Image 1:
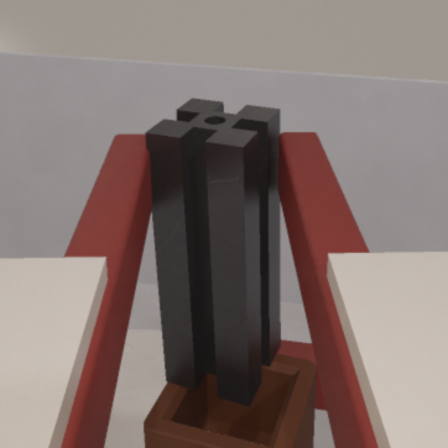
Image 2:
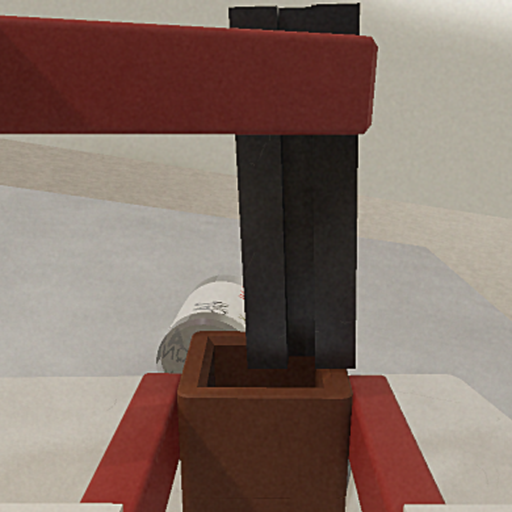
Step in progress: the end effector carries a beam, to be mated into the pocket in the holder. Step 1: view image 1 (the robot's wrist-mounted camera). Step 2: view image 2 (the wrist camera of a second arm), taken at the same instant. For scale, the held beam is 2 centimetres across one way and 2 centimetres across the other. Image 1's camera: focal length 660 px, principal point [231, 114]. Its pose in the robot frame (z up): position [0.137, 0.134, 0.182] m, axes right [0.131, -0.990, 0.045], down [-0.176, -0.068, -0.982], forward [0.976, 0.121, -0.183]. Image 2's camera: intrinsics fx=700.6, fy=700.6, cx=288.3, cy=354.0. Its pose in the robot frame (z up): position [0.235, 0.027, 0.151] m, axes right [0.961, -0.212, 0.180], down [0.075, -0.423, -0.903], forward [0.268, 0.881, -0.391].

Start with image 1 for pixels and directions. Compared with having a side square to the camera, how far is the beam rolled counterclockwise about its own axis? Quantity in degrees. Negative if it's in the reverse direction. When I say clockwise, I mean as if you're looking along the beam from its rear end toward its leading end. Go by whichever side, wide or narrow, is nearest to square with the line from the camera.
-25
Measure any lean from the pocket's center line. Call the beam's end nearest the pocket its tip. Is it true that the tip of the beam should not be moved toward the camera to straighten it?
No
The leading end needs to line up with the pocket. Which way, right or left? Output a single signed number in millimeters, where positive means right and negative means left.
2.0
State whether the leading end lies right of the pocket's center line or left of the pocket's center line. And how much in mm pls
left, 2.0 mm
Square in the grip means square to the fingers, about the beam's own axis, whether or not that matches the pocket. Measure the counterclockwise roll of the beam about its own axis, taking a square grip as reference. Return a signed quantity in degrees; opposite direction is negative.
-25
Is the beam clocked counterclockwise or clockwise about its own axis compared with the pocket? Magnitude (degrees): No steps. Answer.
clockwise, 5 deg
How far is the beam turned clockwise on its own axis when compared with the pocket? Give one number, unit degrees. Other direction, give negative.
5
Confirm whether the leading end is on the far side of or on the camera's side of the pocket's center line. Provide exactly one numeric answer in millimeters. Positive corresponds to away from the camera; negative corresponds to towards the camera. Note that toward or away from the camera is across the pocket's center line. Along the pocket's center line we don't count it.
8.6
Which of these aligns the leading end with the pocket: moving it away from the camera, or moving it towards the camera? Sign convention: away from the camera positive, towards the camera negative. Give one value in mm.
-8.6
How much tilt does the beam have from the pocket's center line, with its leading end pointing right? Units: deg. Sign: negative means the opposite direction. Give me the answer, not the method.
1
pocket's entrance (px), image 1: [234, 392]
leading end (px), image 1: [225, 363]
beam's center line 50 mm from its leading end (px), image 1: [217, 167]
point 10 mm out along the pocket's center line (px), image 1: [234, 354]
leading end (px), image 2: [303, 347]
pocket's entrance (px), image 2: [265, 360]
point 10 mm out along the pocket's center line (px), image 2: [266, 310]
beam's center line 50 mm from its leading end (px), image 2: [297, 76]
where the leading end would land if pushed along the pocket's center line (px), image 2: [303, 350]
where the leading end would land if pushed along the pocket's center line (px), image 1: [225, 365]
